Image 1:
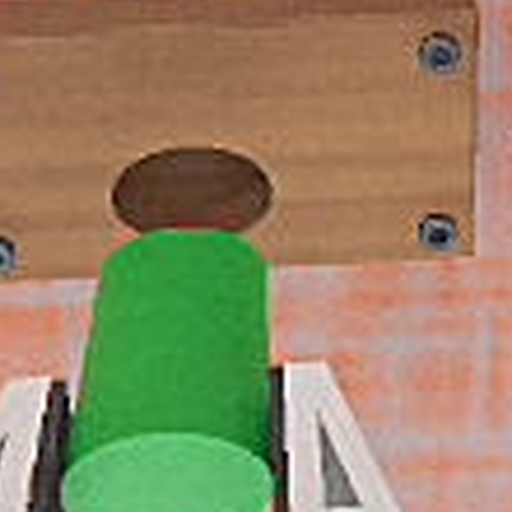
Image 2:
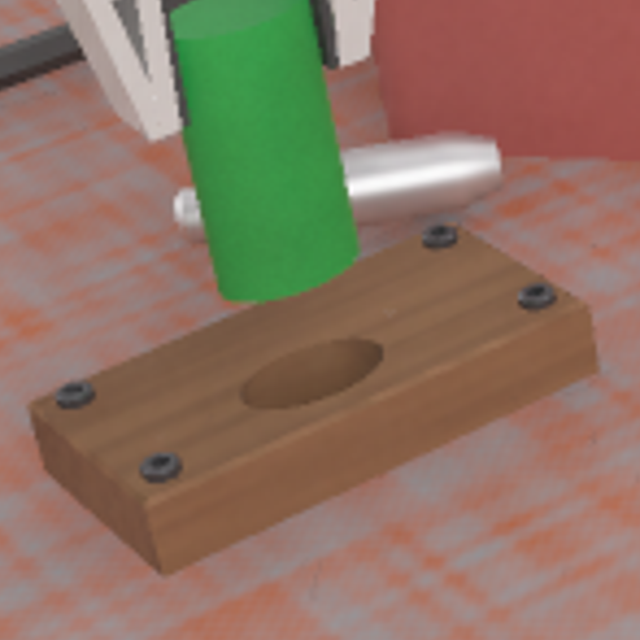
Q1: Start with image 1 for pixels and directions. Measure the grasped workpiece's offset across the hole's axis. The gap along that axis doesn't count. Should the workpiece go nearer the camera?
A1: Yes

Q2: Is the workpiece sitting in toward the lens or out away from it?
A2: out
